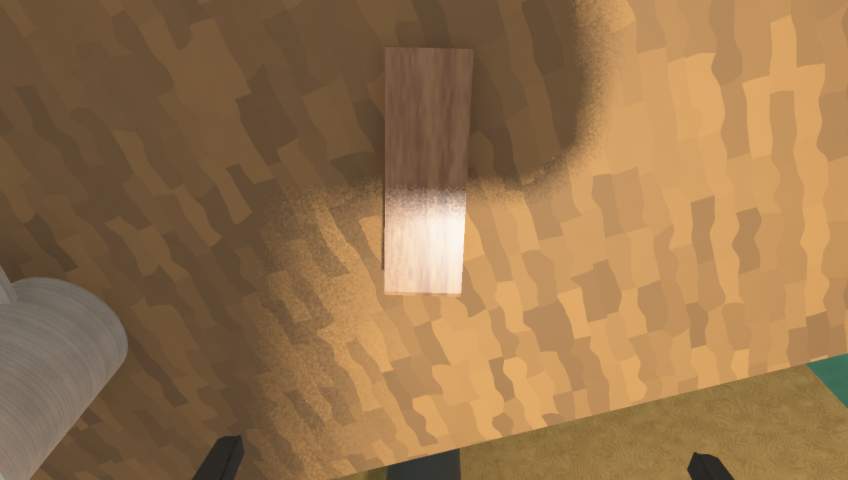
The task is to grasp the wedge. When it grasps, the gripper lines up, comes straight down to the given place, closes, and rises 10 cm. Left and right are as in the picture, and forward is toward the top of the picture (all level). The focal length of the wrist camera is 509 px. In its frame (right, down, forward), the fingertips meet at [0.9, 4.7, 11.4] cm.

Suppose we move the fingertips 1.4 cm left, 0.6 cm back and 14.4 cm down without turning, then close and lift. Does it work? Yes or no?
Yes

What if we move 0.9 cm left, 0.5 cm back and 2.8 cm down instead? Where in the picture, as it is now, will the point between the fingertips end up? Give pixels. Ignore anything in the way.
[426, 380]

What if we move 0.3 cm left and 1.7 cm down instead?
[452, 394]

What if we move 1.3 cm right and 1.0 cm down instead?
[519, 419]

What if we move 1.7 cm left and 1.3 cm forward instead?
[386, 408]

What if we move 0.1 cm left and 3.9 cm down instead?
[455, 340]

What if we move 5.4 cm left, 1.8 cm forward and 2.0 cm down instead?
[243, 329]

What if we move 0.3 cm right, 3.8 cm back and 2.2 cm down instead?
[467, 479]
